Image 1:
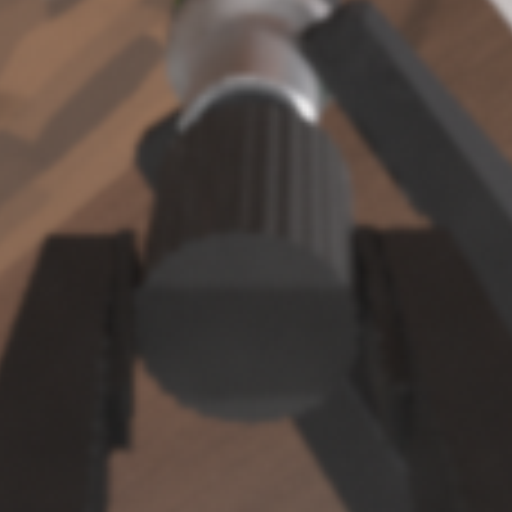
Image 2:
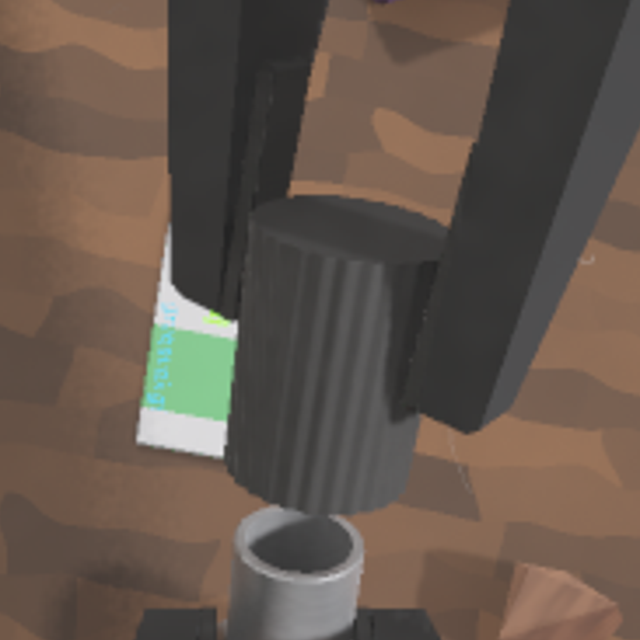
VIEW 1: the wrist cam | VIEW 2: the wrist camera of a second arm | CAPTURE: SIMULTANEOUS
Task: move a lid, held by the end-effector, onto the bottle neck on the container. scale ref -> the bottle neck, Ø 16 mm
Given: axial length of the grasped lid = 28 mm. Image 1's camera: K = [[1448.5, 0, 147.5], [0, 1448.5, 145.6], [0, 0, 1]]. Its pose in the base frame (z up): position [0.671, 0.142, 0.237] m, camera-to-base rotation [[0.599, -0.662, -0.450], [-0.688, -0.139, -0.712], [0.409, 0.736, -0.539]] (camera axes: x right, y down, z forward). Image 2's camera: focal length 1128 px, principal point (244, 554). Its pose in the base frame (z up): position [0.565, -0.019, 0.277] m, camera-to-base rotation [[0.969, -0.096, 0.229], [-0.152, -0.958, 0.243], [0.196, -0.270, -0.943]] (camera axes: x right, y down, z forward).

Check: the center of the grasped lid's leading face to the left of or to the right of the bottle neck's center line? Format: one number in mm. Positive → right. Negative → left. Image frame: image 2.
1
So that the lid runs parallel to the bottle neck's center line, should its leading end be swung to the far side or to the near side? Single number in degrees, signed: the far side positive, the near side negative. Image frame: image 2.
3
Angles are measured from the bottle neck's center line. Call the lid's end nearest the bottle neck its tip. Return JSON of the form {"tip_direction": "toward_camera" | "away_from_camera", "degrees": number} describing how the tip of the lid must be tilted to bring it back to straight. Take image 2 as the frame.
{"tip_direction": "away_from_camera", "degrees": 3}
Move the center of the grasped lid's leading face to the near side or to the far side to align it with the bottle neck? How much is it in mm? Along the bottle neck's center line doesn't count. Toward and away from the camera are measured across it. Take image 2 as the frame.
far side, 1 mm
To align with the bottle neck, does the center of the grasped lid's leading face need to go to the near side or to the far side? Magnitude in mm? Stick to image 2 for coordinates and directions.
far side, 1 mm
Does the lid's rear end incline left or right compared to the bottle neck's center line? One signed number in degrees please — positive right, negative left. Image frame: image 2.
2
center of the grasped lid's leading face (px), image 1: (253, 189)
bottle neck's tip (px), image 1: (247, 139)
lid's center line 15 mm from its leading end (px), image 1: (249, 259)
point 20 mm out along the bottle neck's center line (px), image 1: (240, 234)
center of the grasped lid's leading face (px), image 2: (315, 467)
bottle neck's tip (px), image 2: (299, 540)
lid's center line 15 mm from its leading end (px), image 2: (335, 346)
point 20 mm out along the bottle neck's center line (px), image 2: (315, 394)
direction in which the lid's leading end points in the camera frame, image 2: [-0.11, 0.83, 0.55]
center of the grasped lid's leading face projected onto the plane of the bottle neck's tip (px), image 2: (306, 543)
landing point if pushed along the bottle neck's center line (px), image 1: (256, 139)
